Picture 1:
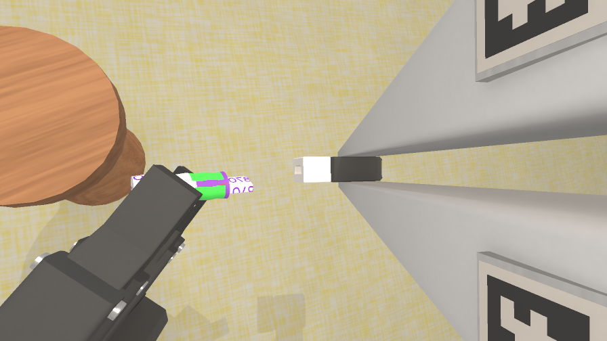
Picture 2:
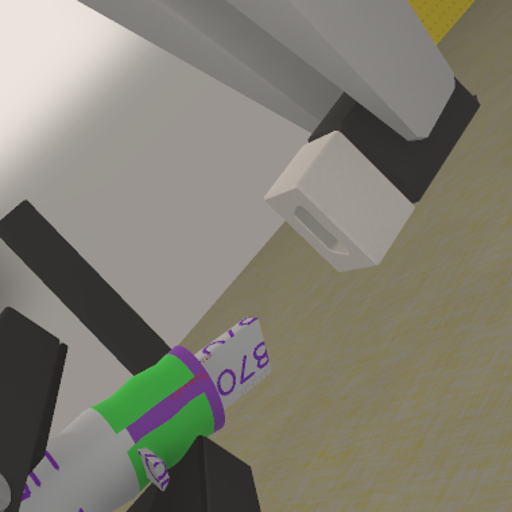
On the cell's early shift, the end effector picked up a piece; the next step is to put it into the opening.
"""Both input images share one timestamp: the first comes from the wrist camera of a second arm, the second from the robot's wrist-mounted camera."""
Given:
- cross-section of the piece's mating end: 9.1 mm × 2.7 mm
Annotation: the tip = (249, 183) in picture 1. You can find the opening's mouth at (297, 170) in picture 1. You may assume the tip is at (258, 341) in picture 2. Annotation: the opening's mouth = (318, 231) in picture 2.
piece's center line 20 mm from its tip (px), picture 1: (199, 186)
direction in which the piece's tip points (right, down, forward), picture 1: [0.83, -0.04, 0.55]
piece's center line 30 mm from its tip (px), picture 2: (66, 486)
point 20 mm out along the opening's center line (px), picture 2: (243, 339)
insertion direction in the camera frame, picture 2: [0.58, -0.67, 0.45]
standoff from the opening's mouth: 20.5 mm
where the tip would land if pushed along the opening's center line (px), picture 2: (337, 226)
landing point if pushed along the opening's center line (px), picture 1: (298, 181)
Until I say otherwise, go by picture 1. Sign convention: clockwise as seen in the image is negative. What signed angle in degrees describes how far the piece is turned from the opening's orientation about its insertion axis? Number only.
-29.4
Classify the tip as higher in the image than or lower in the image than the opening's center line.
lower
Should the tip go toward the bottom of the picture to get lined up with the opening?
no
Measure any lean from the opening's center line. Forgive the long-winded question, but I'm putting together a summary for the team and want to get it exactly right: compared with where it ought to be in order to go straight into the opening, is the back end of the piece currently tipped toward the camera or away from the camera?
Toward
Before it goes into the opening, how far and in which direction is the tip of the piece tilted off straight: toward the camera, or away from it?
18.0° away from the camera
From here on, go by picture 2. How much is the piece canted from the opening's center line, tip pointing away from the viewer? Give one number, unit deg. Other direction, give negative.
7.9
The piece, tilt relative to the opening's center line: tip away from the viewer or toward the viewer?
away
